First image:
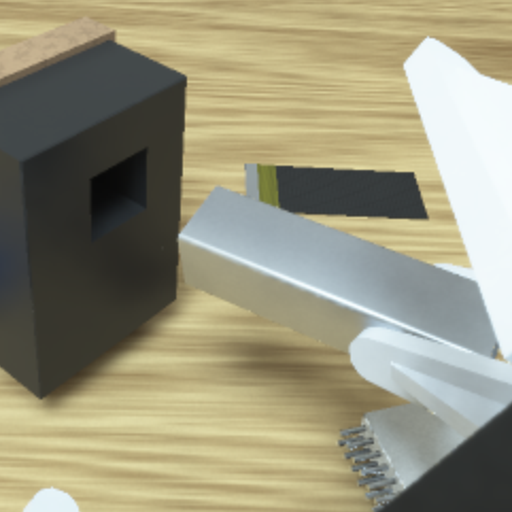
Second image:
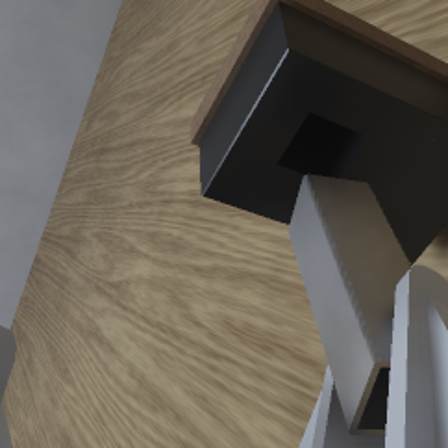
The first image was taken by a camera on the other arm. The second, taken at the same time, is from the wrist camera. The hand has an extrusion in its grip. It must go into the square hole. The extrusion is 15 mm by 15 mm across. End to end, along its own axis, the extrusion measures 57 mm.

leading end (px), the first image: [201, 235]
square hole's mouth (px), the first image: [119, 194]
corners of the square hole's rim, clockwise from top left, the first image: [89, 179], [147, 146], [146, 208], [91, 242]
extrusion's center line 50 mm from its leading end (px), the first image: [454, 336]
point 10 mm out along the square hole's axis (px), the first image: [154, 215]
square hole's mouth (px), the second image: [322, 150]
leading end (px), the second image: [328, 208]
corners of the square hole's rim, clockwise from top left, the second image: [309, 112], [368, 137], [334, 185], [276, 164]
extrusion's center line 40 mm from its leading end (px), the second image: [377, 328]
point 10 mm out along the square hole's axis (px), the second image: [328, 176]
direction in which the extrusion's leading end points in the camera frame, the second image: [-0.26, -0.52, 0.82]
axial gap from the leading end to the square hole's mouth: 22.4 mm
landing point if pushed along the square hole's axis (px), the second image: [315, 147]
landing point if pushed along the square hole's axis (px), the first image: [119, 186]
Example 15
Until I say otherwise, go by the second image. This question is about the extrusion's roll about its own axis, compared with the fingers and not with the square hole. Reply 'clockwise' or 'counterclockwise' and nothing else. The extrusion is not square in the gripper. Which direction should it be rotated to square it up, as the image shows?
clockwise
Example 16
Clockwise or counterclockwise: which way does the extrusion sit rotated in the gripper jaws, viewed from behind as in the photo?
Counterclockwise
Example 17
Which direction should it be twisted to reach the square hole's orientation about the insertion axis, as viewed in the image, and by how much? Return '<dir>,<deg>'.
clockwise,13
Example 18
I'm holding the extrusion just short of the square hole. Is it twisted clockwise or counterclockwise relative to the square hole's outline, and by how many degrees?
Counterclockwise, 13 degrees.
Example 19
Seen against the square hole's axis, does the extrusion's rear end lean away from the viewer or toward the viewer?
toward
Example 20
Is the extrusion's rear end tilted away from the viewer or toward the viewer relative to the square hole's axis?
toward
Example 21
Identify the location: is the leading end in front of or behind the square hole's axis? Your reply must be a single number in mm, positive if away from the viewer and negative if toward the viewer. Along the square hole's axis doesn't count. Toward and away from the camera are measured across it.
-1.4
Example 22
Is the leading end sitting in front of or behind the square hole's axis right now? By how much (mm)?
in front, 1.4 mm
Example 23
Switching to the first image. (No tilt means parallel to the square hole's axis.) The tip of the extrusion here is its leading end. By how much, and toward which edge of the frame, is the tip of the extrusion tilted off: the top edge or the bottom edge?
8° toward the bottom edge
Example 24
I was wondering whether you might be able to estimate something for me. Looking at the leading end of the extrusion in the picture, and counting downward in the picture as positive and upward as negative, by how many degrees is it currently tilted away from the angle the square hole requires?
+8°
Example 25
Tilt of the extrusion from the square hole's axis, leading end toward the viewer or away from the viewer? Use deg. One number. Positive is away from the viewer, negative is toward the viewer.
-6
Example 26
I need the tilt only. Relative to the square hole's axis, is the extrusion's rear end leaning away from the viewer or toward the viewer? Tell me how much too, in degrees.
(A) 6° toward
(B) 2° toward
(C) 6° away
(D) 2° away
C
